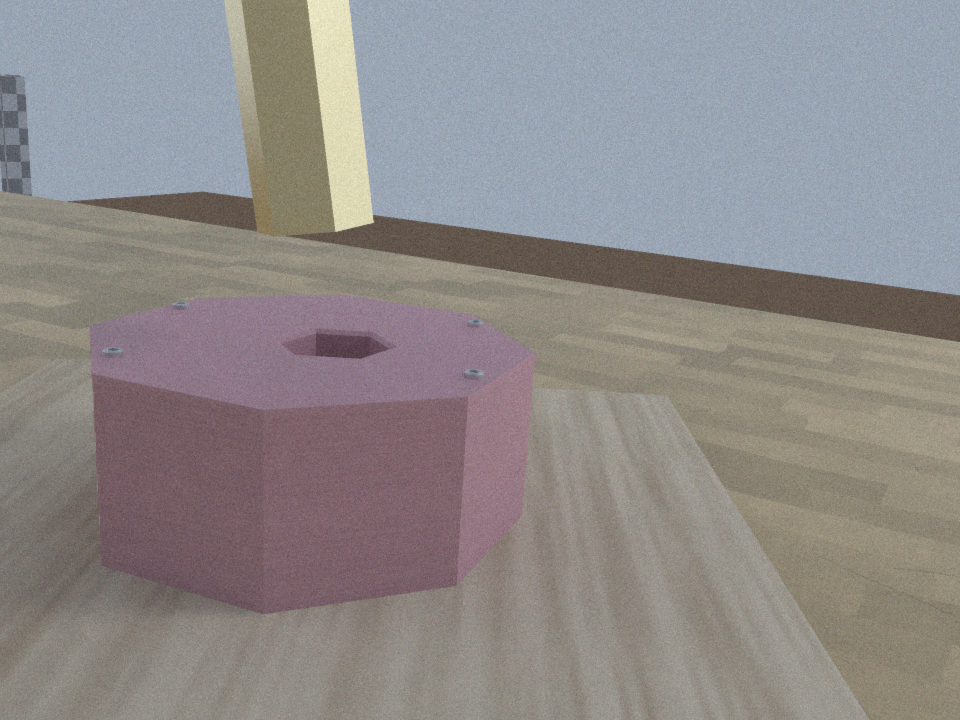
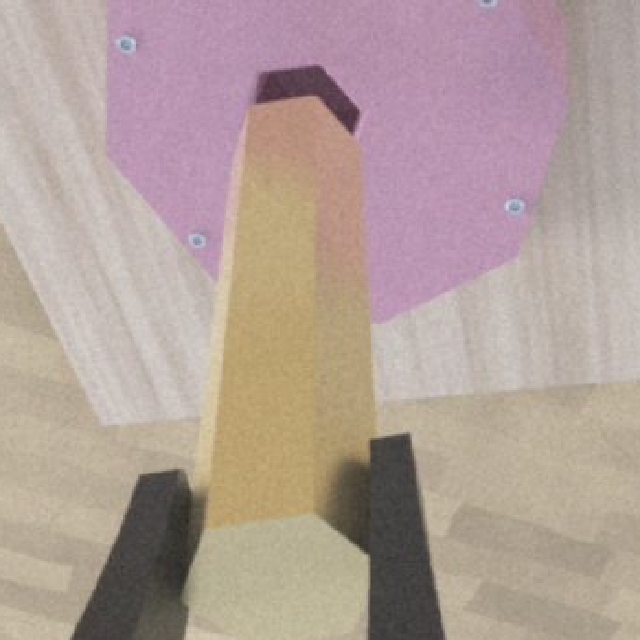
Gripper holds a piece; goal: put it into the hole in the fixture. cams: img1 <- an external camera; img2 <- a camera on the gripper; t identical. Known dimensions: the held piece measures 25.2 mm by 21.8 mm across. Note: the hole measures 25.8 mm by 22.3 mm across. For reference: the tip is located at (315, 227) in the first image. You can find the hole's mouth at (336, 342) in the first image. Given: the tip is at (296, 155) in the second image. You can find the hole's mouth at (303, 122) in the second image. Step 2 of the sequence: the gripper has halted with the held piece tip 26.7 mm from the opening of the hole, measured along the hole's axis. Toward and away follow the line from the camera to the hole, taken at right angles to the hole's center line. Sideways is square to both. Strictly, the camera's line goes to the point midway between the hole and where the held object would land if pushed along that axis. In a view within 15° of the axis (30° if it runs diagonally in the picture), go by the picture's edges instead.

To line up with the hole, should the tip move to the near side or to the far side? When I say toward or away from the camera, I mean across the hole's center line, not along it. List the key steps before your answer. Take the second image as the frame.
The second image: tip at (296, 155), hole at (303, 122)
The first image: tip at (315, 227), hole at (336, 342)
Let g be the gap along the axis, d the offset away from the second image's camera, and s the offset to the right in the second image
s ≈ 0.8 mm
In the second image it looks 6.2 mm out along the axis: 0.46 g + 0.89 d = 6.2
In the first image it looks 24.6 mm out along the axis: 0.97 g + 0.2 d + 0.16 s = 24.6
Solving: g = 26.6 mm, d = -6.8 mm
Answer: Far side
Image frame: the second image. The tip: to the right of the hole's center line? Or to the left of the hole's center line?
Right
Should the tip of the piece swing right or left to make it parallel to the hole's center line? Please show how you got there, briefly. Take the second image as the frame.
Tip at (296, 155)
50 mm back along its center line: (291, 297)
If it were straight, that would be at (247, 302)
The difference has a component of 40.3 px right
At about 6.39 px/mm, that's 40.3 / 6.39 = 6.3 mm
Its tail end leans asin(6.3 / 50) = 7° that way, so its tip points left
Answer: Right
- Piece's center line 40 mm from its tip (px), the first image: (290, 30)
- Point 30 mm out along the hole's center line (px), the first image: (339, 210)
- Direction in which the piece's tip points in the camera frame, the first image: [0.08, 0.96, 0.26]
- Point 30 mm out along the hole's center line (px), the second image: (279, 192)
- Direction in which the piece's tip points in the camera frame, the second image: [-0.11, -0.70, 0.71]
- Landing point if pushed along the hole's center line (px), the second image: (316, 94)
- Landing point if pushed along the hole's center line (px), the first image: (313, 347)
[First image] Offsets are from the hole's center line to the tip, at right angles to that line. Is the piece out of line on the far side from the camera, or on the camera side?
On the camera side, 4.8 mm.
